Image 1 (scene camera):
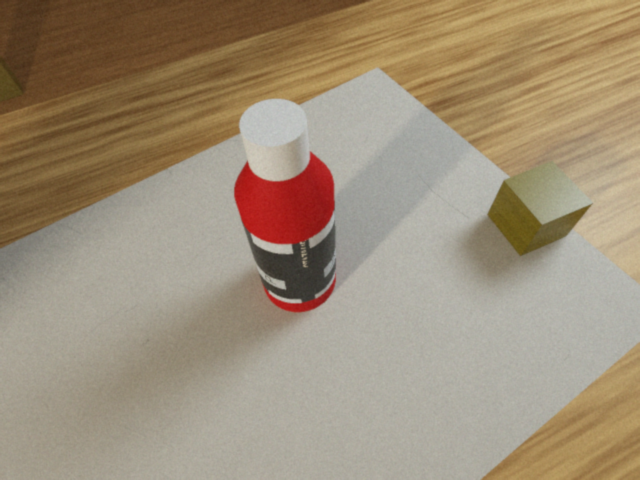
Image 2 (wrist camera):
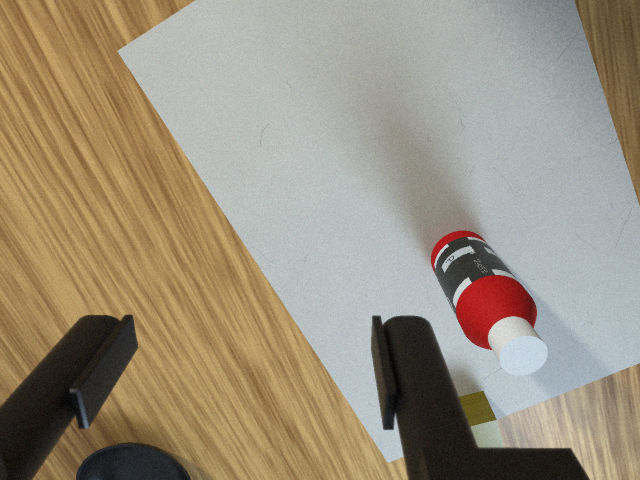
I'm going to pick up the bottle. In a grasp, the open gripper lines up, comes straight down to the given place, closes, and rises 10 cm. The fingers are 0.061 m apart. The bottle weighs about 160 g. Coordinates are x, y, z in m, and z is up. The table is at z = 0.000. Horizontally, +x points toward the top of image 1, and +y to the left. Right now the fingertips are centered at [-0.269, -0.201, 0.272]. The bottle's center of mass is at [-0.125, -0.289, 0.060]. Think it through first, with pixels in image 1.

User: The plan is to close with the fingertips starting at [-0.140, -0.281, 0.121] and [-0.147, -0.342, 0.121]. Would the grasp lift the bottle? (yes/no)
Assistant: Open fingertips: [260, 181] and [401, 190]
Their height above the table: 0.121 m
Way in: a finger hits the bottle at [250, 140].
Answer: no
